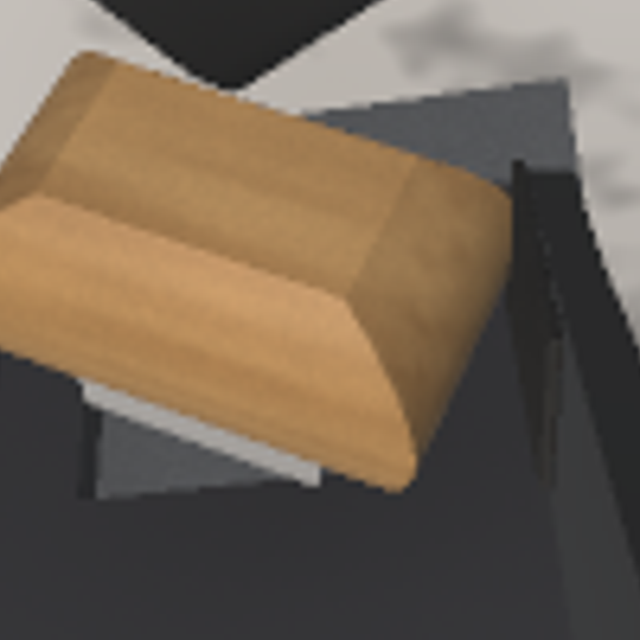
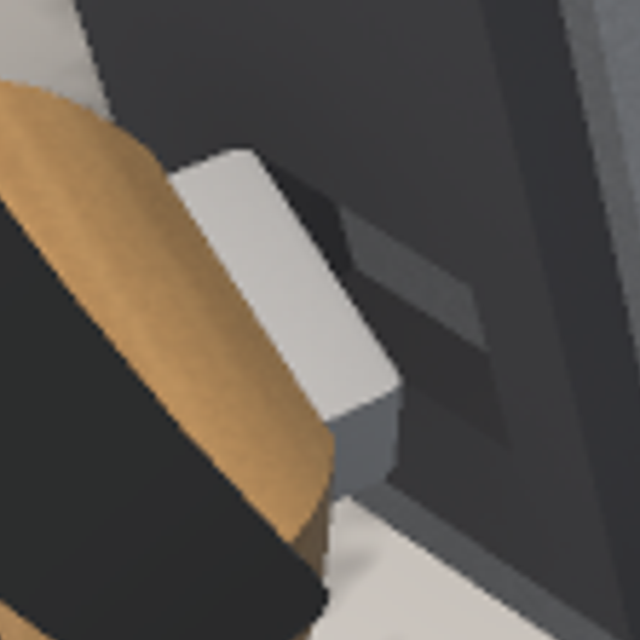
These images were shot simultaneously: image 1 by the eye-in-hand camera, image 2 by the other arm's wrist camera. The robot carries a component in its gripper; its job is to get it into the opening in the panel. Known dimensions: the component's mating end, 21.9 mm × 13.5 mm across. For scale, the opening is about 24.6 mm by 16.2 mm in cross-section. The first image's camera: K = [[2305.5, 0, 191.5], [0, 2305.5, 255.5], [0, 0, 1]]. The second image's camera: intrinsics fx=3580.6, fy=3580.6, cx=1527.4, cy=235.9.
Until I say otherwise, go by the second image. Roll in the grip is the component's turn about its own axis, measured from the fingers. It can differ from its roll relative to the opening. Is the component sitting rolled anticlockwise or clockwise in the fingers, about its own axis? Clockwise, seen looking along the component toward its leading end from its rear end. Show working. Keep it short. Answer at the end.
Across its leading end, its midline runs from (252, 198) to (397, 423)
Square in the fingers, that would run from (257, 236) to (394, 386)
So it's rolled about 24° clockwise
Answer: Clockwise

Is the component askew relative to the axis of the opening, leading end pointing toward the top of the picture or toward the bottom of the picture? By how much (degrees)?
10 degrees down

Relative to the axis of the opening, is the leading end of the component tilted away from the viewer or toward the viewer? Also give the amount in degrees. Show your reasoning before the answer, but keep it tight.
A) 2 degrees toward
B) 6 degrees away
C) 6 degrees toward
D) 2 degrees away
If it were straight, the component would be seen about 69° from end-on
It's seen about 75° from end-on
Its rear end leans 75 - 69 = 6° away from the viewer, so its leading end points toward the viewer
Answer: C

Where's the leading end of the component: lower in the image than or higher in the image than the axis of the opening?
Higher

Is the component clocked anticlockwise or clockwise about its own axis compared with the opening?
Clockwise

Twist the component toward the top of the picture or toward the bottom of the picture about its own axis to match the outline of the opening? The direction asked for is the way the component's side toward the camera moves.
Up
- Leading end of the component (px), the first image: (231, 387)
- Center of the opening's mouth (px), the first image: (217, 411)
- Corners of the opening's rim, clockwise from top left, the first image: (88, 355), (354, 323), (357, 471), (76, 500)
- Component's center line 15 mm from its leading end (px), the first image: (229, 281)
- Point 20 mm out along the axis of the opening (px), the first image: (165, 263)
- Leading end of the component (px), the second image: (324, 309)
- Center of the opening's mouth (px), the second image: (378, 298)
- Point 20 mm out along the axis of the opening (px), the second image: (144, 456)
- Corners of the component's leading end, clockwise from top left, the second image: (253, 151), (402, 380), (393, 464), (251, 243)
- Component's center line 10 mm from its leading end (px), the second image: (191, 368)
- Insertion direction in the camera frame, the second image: [0.61, -0.53, 0.59]
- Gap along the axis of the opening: 3.2 mm
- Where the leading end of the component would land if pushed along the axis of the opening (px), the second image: (360, 285)
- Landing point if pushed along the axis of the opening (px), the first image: (239, 410)

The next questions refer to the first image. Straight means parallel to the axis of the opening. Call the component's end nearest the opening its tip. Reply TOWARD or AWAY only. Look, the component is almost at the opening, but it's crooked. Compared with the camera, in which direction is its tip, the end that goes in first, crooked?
AWAY

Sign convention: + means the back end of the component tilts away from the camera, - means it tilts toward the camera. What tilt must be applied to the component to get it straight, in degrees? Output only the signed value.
+6
